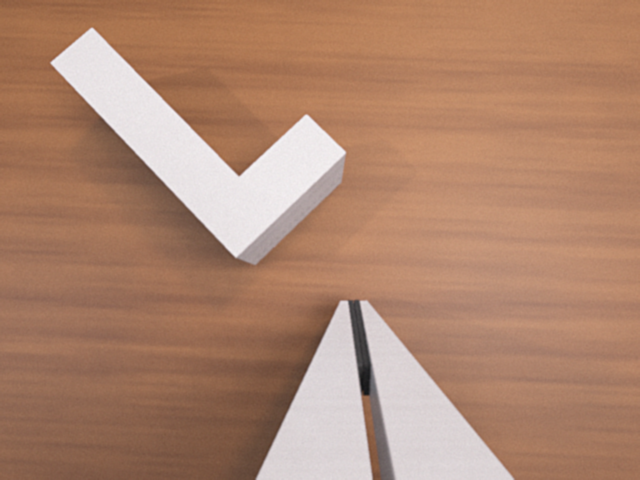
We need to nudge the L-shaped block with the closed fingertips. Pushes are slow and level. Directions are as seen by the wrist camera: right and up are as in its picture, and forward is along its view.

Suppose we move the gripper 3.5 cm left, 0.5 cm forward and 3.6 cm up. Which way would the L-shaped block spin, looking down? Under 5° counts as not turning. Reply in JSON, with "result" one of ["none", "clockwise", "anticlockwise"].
{"result": "none"}

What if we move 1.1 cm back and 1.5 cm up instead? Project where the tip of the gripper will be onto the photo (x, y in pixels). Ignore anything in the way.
[356, 273]
